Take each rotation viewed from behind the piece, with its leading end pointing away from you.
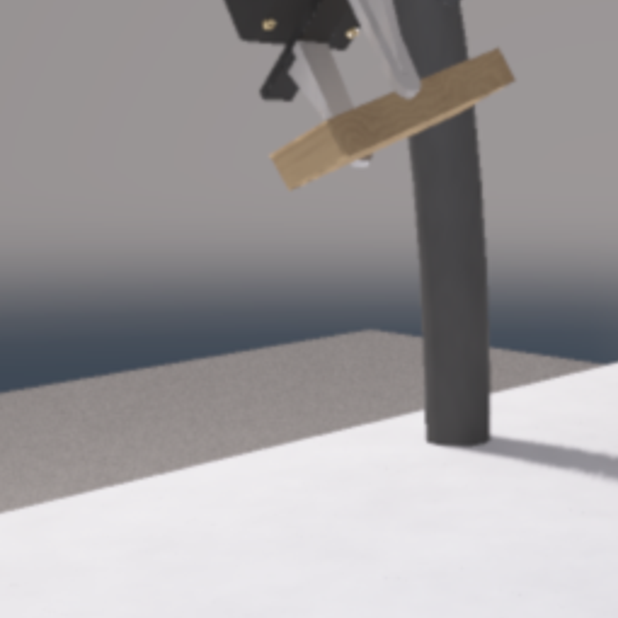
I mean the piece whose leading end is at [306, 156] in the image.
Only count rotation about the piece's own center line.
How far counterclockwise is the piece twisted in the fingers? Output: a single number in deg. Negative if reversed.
19
